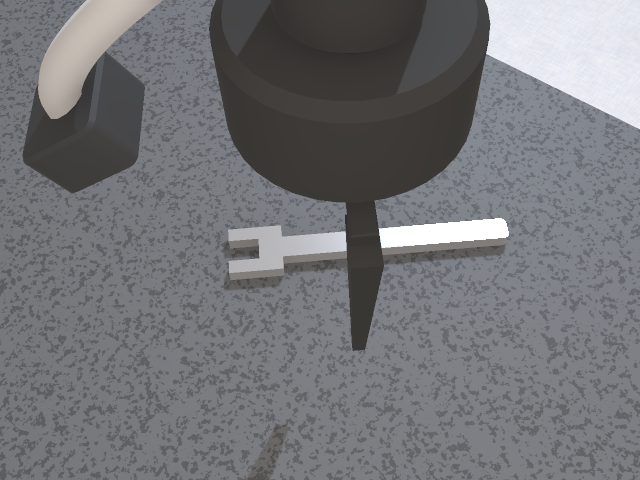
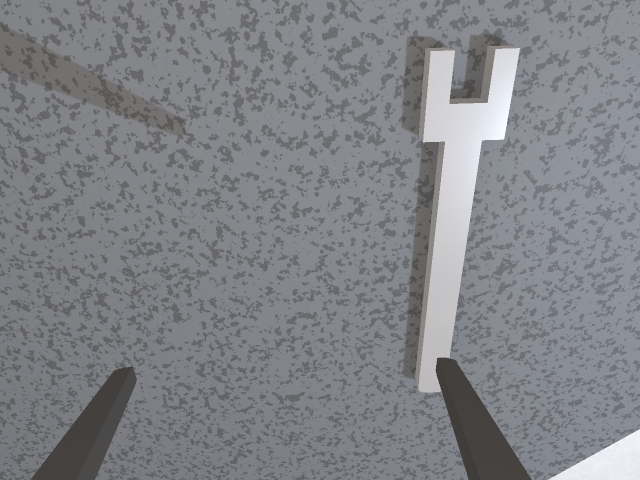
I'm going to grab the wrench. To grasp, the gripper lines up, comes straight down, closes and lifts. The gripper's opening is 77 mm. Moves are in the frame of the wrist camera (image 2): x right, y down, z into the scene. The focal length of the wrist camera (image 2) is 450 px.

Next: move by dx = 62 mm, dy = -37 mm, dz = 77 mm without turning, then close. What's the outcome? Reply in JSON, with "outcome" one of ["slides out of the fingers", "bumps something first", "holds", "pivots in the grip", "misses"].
{"outcome": "holds"}

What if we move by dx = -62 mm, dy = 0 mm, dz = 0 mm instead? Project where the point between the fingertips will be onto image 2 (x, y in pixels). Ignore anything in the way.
(43, 368)

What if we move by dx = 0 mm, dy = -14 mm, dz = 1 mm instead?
(287, 314)
